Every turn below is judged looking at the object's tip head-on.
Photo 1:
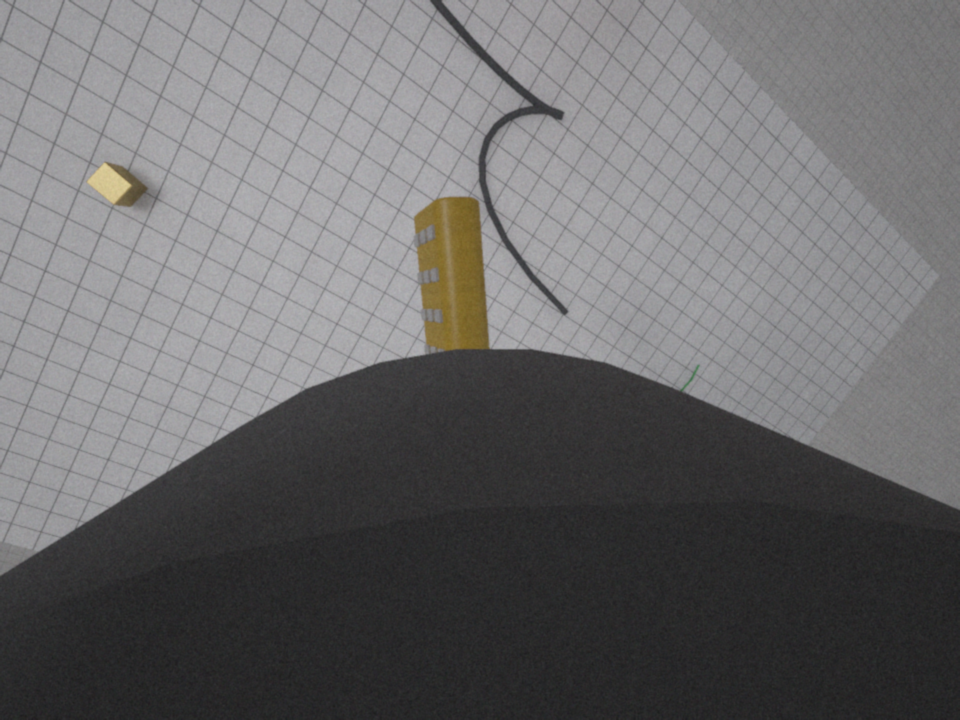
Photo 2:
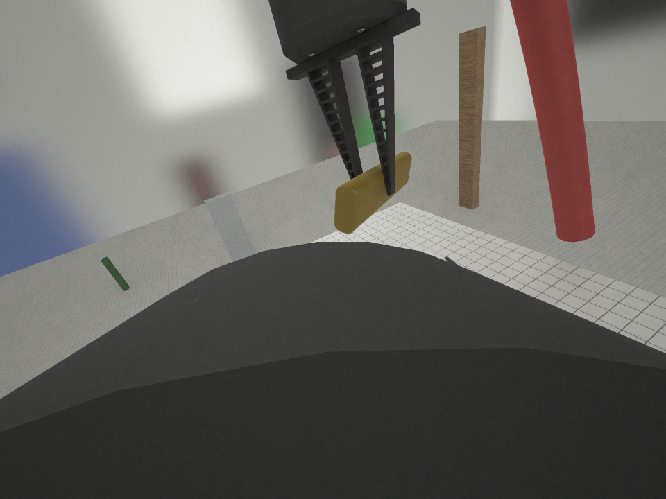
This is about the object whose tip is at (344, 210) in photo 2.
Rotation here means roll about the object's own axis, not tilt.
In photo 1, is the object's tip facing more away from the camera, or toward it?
Away
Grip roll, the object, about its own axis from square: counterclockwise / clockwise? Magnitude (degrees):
20° clockwise
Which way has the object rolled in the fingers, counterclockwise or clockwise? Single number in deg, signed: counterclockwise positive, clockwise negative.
-20
